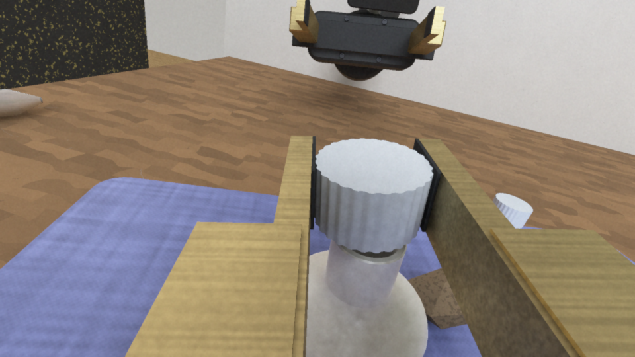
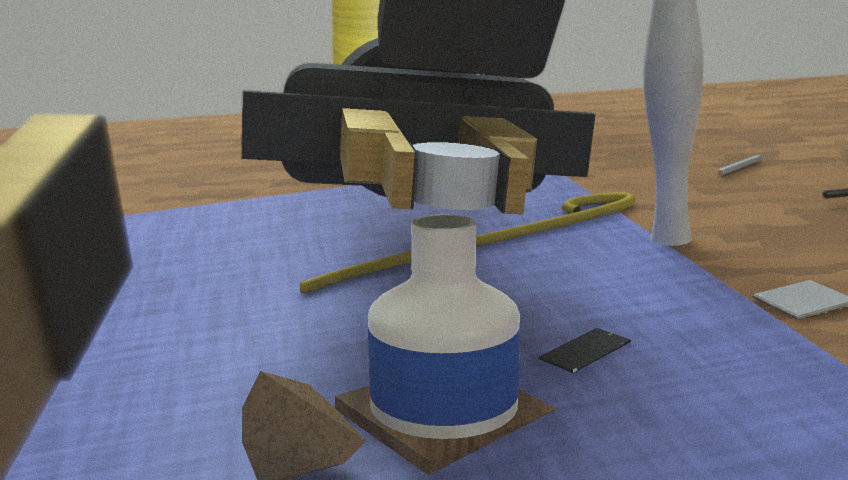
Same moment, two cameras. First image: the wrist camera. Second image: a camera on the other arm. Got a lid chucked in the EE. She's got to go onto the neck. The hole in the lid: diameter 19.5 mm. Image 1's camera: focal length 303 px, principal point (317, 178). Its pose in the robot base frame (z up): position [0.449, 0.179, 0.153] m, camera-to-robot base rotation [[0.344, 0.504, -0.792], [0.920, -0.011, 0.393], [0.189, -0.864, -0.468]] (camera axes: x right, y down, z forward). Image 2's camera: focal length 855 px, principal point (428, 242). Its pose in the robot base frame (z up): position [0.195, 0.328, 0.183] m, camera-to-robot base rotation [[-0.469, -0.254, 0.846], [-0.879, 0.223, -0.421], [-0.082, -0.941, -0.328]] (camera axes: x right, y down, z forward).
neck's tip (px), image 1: (369, 235)
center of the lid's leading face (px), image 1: (365, 215)
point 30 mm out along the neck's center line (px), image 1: (399, 121)
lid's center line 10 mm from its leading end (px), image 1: (370, 179)
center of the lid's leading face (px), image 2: (451, 199)
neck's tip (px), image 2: (443, 221)
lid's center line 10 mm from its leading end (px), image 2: (454, 165)
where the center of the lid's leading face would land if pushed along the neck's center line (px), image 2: (451, 221)
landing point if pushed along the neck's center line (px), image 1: (360, 235)

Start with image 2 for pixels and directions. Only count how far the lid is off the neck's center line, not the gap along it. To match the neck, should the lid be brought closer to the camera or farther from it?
Closer

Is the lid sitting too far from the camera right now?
Yes

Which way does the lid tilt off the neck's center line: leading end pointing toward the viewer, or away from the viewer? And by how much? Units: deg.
toward, 1°

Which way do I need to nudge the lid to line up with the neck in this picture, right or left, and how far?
Left, 2.2 mm

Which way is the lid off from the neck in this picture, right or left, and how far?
Right, 2.2 mm

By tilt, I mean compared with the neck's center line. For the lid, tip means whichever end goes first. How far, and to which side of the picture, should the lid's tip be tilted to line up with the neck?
5° to the right

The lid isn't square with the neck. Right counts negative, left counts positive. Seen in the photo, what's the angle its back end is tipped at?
-5°
